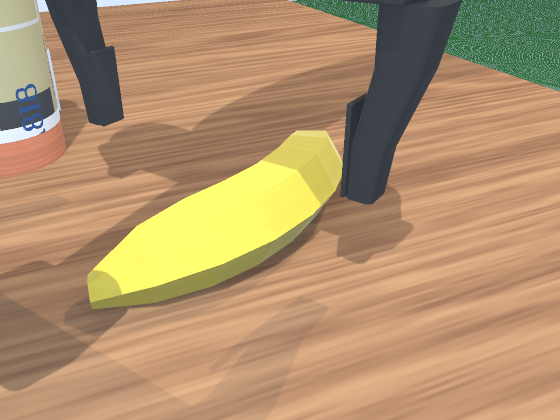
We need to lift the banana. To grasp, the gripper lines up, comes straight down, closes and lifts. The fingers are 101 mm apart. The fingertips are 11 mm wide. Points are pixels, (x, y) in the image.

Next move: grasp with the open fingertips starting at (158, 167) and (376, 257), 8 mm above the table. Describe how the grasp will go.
It's held firmly, and lifts cleanly.
